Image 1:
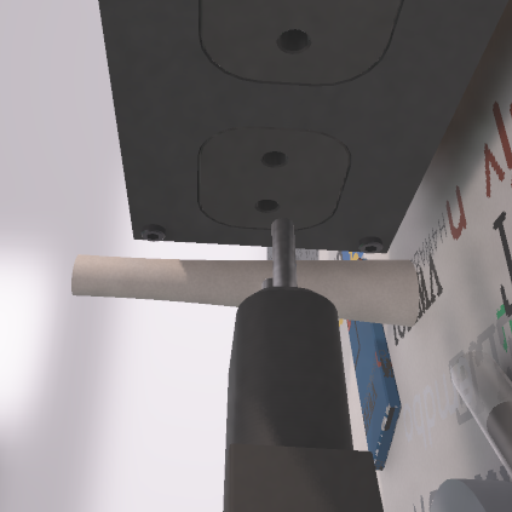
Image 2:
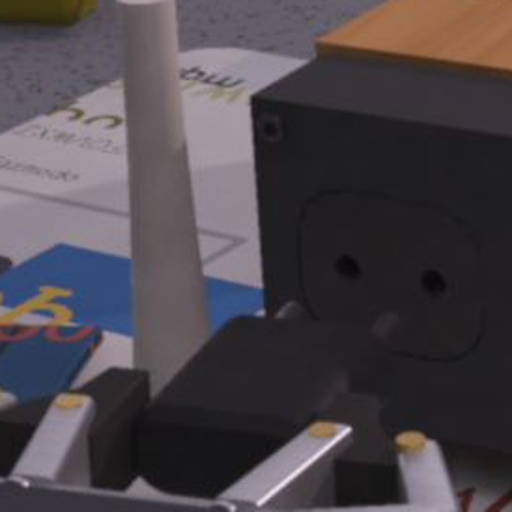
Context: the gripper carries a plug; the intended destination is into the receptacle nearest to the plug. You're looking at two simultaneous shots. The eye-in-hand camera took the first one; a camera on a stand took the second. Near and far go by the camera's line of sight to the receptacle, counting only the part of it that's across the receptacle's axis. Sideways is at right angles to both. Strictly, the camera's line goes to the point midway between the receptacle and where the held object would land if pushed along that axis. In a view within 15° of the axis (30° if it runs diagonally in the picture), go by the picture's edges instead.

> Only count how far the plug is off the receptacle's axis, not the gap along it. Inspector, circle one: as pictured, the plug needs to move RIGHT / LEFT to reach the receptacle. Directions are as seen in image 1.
Left

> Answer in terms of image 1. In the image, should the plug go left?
Yes

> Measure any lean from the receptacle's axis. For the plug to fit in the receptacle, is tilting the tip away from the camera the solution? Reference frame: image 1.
No
